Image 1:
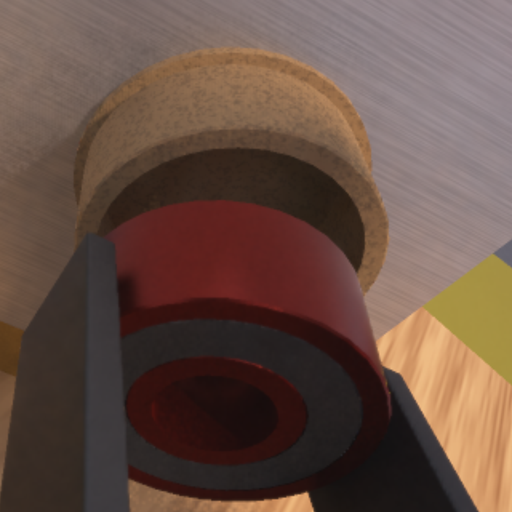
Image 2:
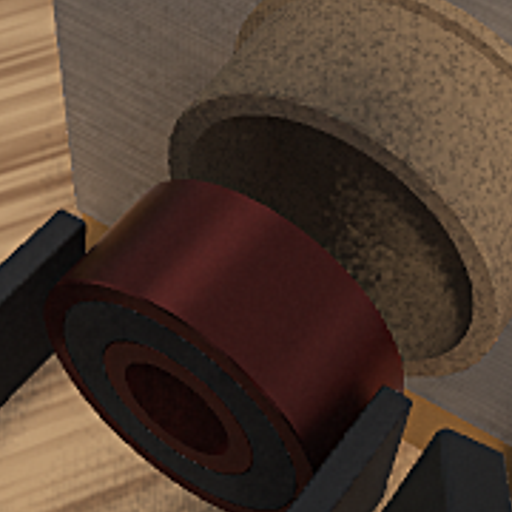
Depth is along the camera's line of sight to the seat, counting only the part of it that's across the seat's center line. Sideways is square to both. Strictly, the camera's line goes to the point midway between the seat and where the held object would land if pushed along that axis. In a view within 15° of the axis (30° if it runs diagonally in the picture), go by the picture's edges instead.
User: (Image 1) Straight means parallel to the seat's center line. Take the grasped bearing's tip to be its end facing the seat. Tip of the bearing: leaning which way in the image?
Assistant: Right
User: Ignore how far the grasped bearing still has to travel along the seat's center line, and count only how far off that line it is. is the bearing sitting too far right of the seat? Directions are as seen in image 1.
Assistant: no
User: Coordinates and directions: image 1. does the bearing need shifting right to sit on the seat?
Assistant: yes
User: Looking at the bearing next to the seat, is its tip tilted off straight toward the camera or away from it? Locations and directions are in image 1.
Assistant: Its tip is tilted off away from the camera.
